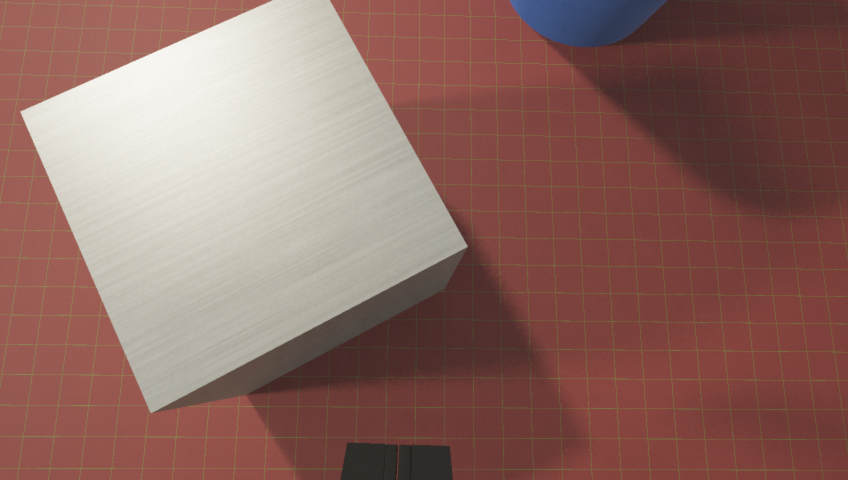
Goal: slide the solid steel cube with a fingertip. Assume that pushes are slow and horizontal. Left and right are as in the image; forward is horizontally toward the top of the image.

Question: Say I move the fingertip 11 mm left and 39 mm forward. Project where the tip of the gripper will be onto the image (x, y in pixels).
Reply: [345, 261]

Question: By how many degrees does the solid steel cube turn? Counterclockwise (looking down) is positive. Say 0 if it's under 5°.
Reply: 7

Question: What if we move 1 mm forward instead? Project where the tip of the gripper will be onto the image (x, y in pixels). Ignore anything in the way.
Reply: [398, 459]

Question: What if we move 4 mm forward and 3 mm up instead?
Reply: [398, 447]

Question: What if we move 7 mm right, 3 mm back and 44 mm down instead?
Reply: [424, 449]

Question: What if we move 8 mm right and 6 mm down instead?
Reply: [439, 459]

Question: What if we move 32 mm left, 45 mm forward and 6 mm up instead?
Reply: [236, 224]
